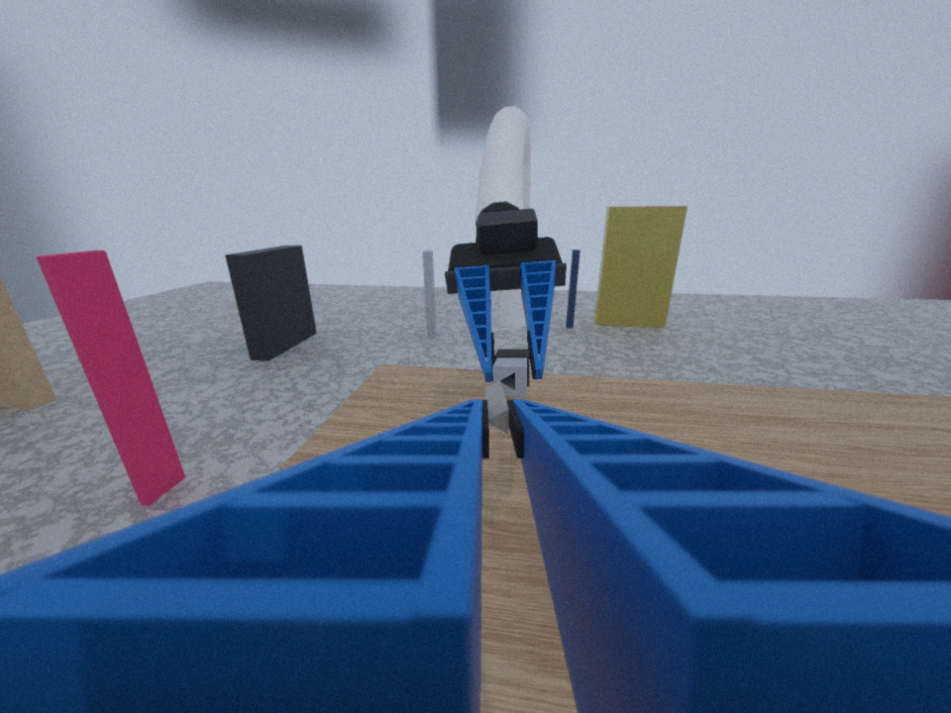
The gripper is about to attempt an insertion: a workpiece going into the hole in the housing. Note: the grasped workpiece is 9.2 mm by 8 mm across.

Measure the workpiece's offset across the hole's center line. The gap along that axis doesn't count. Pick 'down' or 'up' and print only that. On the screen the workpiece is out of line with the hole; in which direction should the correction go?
up
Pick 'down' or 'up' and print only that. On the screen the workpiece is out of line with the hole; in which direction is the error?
down
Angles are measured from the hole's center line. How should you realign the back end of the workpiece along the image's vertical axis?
Tilt it down
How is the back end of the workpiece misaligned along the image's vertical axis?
Tilted up
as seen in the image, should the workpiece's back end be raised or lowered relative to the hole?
it should be lowered.
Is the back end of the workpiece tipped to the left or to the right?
right
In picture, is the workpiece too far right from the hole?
No
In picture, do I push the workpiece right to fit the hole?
Yes
